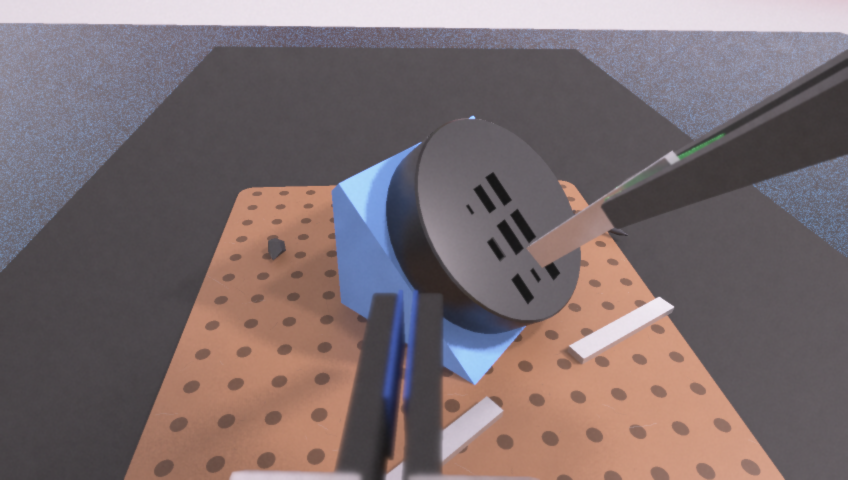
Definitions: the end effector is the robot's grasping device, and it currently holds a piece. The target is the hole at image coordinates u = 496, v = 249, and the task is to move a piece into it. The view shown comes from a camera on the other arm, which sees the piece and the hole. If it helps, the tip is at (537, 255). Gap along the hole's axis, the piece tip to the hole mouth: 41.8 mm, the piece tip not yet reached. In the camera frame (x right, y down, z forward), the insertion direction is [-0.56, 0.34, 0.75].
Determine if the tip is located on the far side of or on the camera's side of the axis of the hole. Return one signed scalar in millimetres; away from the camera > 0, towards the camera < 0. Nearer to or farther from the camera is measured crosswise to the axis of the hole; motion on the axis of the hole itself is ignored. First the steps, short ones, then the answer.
Tip at (537, 255), hole at (496, 249)
Gap along the axis ≈ 41.8 mm
Pushed straight in, it lands at (482, 279)
Its miss has a component of 25.9 px towards the camera
Scale that way ≈ 1.21 px/mm
Offset = 25.9 / 1.21 = 21.4 mm
So: -21.4
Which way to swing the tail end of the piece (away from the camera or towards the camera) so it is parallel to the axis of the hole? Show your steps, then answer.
If it were straight, the piece would be seen about 52° from end-on
It's seen about 38° from end-on
Its tail end leans 52 - 38 = 14° towards the camera, so its tip points away from the camera
So: Away
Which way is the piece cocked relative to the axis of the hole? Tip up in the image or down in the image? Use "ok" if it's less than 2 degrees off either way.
Down
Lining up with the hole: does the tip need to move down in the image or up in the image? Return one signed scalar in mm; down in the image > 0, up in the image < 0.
-12.1
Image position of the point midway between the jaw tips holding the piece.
(618, 204)
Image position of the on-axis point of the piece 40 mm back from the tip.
(588, 224)
